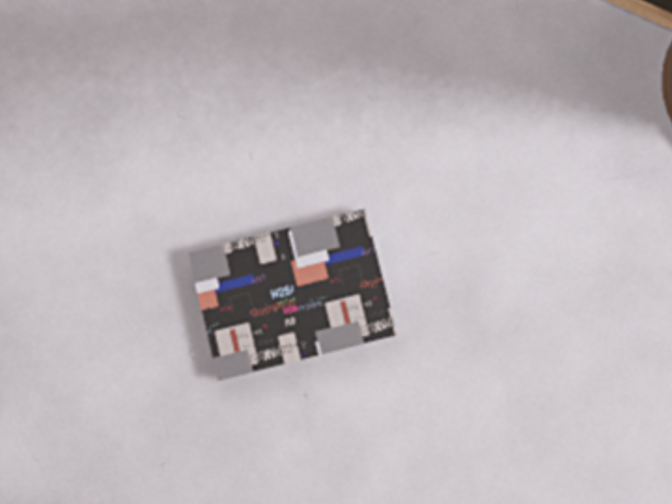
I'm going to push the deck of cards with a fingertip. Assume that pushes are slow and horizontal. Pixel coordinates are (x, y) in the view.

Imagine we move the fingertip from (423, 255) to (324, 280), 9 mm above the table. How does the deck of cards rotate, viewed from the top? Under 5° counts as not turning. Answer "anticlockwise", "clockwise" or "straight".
straight
